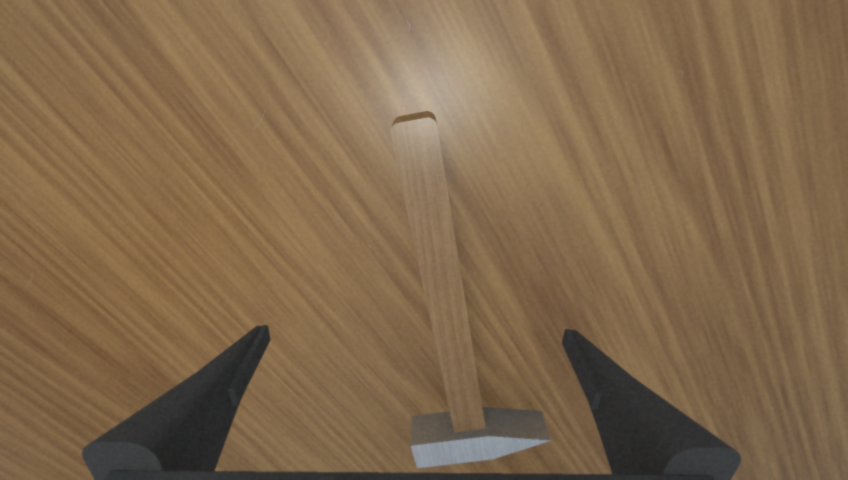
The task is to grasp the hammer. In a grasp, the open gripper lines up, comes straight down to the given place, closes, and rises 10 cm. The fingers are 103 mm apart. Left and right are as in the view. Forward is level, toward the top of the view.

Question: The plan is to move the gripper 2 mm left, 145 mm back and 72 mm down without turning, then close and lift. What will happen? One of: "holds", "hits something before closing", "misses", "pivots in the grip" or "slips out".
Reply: hits something before closing
